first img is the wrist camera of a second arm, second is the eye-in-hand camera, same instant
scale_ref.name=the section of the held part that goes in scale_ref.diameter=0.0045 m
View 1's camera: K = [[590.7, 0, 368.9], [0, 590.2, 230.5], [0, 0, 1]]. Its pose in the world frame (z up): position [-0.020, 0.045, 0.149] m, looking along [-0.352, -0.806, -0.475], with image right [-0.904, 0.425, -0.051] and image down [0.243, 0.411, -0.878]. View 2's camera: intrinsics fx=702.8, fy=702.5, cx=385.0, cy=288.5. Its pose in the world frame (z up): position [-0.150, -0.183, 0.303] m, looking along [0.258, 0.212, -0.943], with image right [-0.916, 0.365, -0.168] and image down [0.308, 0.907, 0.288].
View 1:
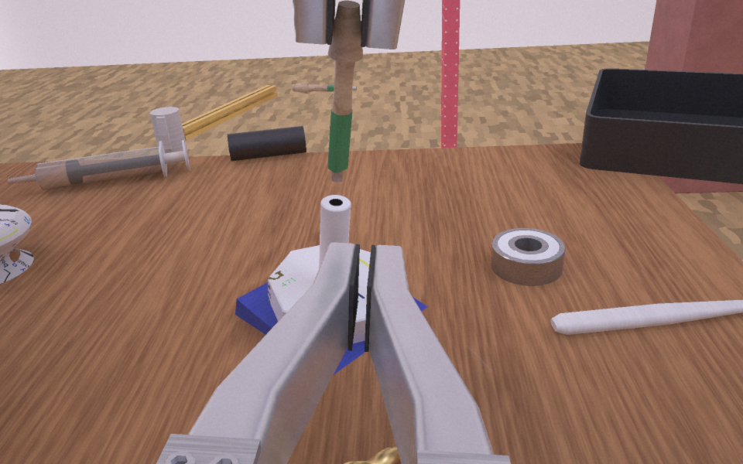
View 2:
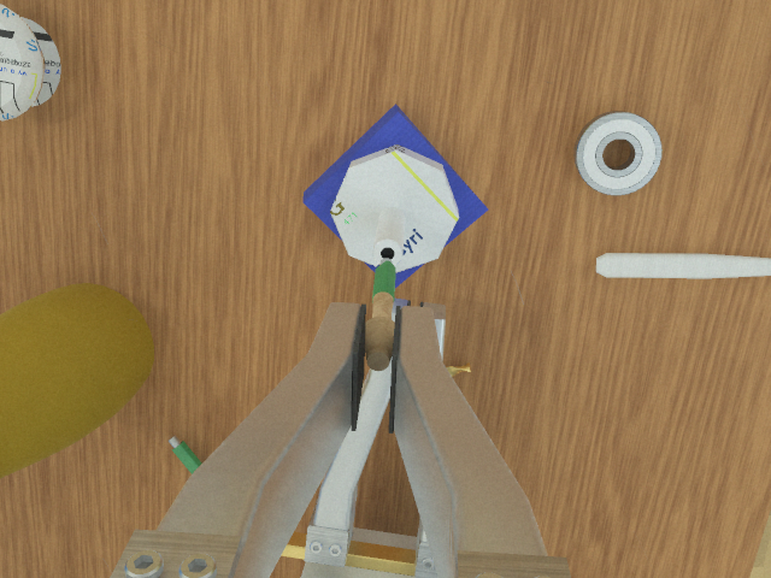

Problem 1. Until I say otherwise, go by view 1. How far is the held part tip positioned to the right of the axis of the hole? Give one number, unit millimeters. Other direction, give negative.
-0.1
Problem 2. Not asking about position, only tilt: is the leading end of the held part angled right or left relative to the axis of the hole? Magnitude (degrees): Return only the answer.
0.9° left
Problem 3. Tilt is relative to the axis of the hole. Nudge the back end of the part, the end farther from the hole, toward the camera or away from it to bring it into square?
Away from it
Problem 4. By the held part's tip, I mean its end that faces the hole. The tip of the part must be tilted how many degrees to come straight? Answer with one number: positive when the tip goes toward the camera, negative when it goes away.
+3.9°
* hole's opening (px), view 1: (336, 202)
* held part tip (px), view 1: (337, 179)
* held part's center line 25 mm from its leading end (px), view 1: (341, 116)
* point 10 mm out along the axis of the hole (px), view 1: (337, 178)
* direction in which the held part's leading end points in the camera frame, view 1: [-0.09, 0.77, 0.63]
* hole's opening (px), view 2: (387, 253)
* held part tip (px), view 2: (386, 263)
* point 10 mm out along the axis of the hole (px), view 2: (386, 264)
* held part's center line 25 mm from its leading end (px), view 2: (383, 297)
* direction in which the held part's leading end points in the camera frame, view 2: [0.04, -0.47, 0.88]
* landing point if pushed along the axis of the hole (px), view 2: (387, 253)
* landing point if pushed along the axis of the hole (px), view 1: (335, 202)
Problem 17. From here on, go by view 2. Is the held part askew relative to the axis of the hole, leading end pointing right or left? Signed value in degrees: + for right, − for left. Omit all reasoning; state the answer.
-1.2
